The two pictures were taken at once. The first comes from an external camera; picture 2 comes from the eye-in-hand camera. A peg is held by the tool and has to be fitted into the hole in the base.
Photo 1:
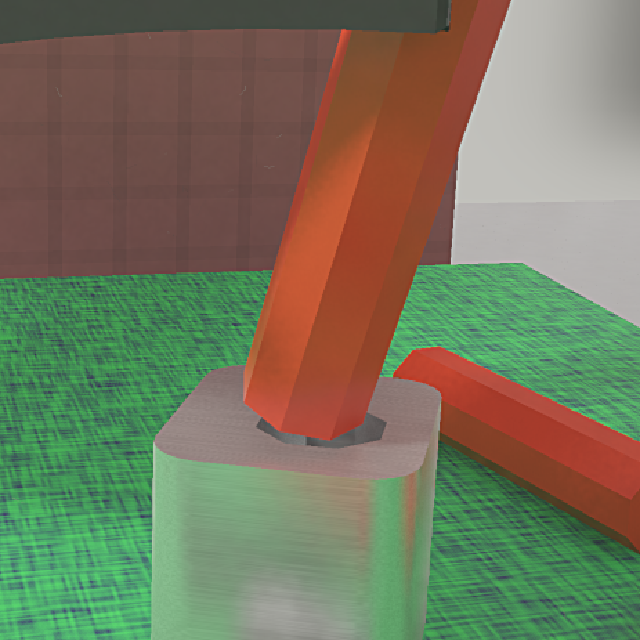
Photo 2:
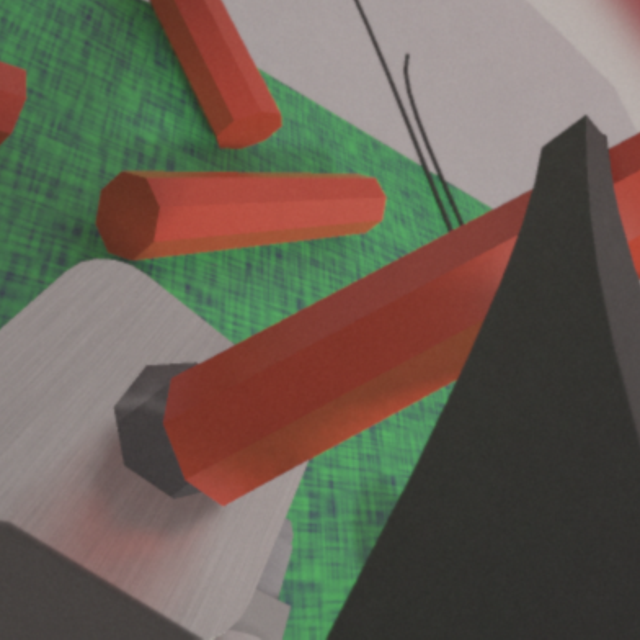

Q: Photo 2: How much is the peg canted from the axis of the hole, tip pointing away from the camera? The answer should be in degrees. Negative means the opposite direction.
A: -20
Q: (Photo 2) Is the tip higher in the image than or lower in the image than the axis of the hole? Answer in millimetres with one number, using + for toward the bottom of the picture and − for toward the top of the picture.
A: 4.9
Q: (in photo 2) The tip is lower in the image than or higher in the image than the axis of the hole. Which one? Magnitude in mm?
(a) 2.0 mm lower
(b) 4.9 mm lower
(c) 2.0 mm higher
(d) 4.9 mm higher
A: b
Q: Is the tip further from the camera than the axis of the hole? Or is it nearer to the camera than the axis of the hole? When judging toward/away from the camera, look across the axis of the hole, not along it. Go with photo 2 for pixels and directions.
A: Nearer
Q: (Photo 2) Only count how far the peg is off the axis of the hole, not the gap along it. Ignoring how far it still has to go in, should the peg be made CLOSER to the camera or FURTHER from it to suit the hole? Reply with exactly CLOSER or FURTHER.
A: FURTHER
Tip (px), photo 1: (302, 398)
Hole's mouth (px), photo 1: (322, 424)
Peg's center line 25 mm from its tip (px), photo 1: (330, 309)
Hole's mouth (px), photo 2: (185, 425)
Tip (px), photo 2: (211, 434)
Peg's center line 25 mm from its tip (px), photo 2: (319, 377)
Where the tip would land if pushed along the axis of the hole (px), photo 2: (189, 450)
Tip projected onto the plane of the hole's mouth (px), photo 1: (301, 427)
